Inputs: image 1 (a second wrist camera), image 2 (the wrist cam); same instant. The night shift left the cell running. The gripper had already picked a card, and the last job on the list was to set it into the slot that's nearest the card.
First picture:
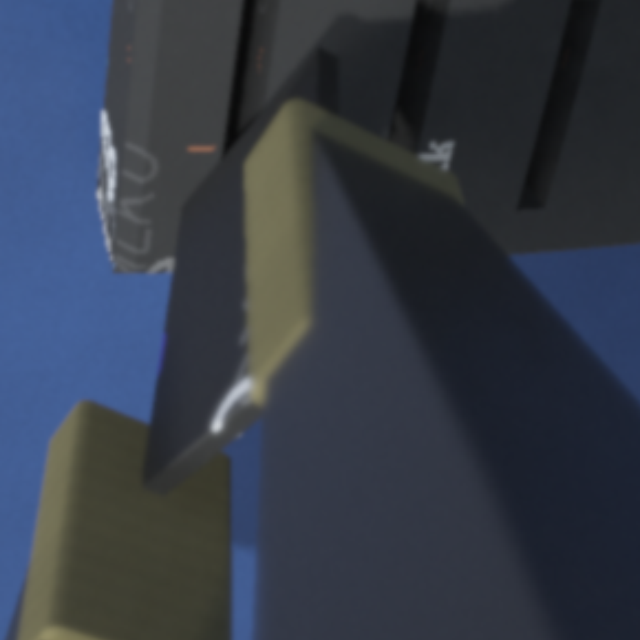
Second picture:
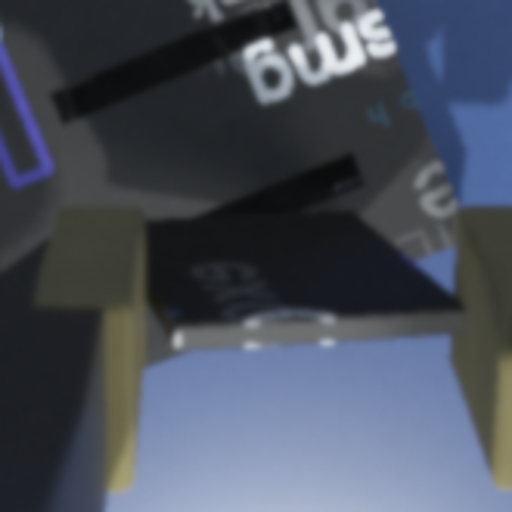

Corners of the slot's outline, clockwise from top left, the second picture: (113, 248), (352, 151), (366, 184), (127, 281)
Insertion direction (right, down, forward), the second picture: [0.14, -0.08, 0.99]
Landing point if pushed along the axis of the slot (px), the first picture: (245, 109)
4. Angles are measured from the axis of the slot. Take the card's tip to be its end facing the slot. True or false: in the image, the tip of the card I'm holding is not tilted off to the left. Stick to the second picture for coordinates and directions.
False
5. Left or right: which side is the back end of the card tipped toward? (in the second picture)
Right
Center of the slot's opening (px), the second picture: (239, 217)
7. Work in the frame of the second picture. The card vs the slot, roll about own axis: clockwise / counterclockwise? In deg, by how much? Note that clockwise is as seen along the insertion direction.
Clockwise, 23°
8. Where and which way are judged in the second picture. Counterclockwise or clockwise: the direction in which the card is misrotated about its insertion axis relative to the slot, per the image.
clockwise
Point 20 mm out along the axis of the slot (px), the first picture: (298, 240)
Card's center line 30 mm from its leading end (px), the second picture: (321, 323)
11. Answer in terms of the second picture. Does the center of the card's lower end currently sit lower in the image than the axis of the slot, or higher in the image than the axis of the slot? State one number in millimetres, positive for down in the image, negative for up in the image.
0.3
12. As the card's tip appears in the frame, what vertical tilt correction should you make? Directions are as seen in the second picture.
Tip tilted down
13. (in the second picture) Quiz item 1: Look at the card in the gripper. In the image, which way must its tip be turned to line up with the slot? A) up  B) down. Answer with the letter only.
B
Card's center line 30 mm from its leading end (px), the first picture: (230, 410)
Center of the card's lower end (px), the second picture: (231, 225)
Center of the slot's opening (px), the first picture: (245, 114)
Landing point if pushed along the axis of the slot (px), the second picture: (234, 219)
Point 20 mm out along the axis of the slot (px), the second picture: (226, 242)
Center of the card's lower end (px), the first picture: (255, 135)
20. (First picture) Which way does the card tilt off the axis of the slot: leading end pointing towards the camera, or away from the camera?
Towards
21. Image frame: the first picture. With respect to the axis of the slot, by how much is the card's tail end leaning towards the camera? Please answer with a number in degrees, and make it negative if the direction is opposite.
-5
